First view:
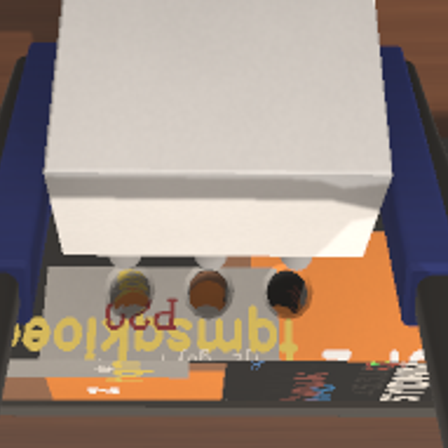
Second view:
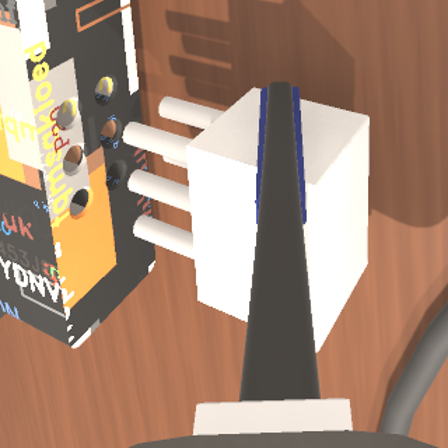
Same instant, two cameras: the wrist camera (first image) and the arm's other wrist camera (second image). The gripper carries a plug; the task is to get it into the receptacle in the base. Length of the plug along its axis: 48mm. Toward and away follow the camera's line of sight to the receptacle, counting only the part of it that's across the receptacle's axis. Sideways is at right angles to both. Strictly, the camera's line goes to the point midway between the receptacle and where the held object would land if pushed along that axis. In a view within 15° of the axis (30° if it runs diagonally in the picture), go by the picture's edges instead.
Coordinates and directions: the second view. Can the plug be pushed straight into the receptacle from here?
Yes. It's lined up and straight, so push it straight in.
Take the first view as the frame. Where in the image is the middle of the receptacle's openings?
(208, 247)
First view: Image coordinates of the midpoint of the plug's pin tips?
(211, 206)
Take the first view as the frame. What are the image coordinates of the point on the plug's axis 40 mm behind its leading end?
(217, 88)
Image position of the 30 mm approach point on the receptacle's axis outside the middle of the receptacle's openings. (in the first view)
(212, 176)
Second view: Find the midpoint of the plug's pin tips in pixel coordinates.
(152, 165)
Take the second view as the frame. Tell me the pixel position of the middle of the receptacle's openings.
(93, 145)
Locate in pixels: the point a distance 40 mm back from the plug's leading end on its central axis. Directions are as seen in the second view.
(309, 218)
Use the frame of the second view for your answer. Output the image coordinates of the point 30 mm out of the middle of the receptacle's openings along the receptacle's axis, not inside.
(196, 180)
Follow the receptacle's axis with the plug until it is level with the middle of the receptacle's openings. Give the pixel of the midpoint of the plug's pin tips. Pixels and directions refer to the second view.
(94, 145)
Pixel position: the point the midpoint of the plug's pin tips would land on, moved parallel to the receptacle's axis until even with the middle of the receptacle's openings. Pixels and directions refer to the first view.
(209, 246)
